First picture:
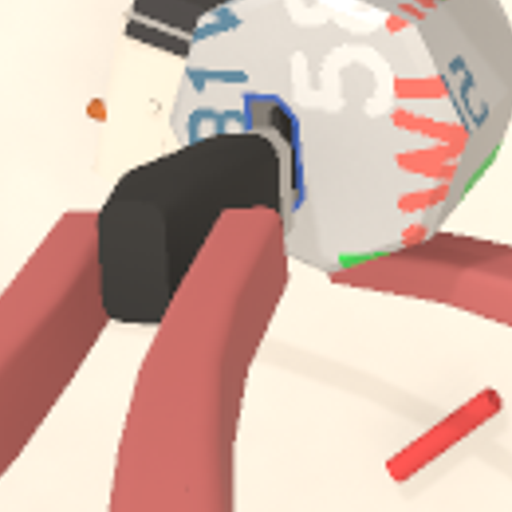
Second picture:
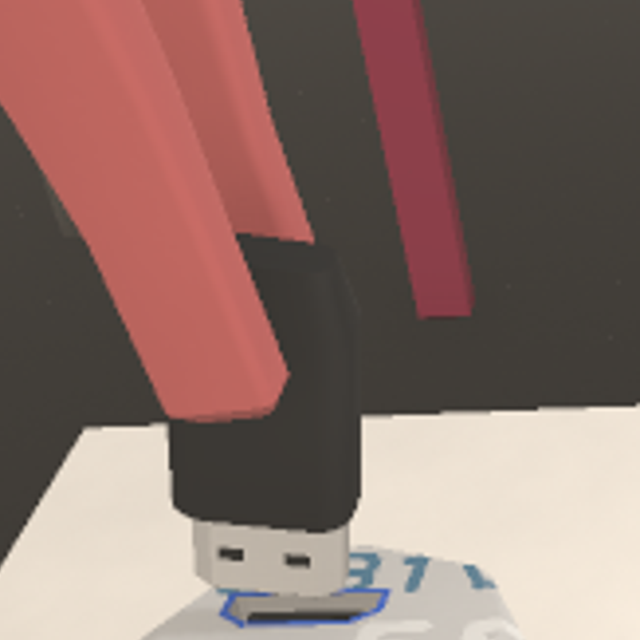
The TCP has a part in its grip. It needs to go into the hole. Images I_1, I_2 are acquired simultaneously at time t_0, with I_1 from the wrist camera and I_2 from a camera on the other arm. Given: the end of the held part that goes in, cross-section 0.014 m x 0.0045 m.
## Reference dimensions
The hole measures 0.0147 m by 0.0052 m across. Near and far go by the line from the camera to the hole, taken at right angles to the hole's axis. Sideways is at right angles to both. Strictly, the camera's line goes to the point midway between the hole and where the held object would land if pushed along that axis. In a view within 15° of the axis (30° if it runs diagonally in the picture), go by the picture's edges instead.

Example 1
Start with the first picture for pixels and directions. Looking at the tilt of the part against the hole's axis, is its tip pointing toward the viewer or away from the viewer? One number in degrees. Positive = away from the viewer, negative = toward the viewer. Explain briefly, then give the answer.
Tip at (275, 186)
30 mm back along its center line: (155, 250)
If it were straight, that would be at (146, 298)
The difference has a component of 35.7 px toward the viewer
At about 8.3 px/mm, that's 35.7 / 8.3 = 4.3 mm
Its back end leans asin(4.3 / 30) = 8° that way, so its tip points away from the viewer
=> 8

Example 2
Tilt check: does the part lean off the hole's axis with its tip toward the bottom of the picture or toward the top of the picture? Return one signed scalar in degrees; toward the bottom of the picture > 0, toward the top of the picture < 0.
6
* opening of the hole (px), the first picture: (275, 157)
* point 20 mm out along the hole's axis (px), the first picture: (196, 223)
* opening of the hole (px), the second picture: (303, 607)
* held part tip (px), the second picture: (270, 581)
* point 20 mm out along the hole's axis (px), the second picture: (265, 427)
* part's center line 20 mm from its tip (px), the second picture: (265, 400)
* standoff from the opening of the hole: 4.1 mm
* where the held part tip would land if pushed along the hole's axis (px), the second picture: (278, 616)
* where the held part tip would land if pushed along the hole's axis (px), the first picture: (289, 173)
